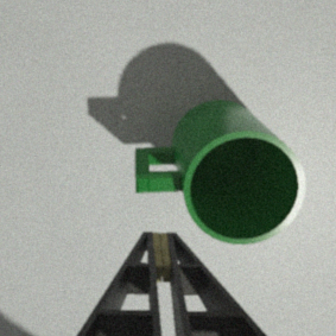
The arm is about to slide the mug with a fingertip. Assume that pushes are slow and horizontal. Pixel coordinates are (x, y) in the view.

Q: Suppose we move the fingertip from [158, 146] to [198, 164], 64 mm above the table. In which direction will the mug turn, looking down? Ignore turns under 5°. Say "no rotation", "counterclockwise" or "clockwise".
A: no rotation
